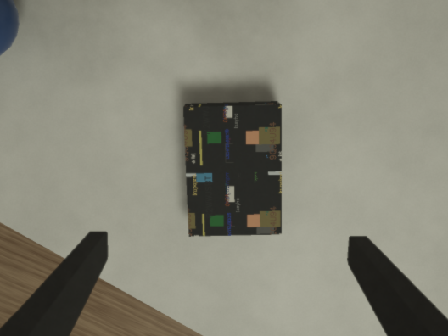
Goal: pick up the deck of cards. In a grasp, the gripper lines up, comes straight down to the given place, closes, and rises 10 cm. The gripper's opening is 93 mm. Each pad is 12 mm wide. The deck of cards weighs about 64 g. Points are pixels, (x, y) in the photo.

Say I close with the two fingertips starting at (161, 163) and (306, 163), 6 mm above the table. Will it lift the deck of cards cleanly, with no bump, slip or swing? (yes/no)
yes
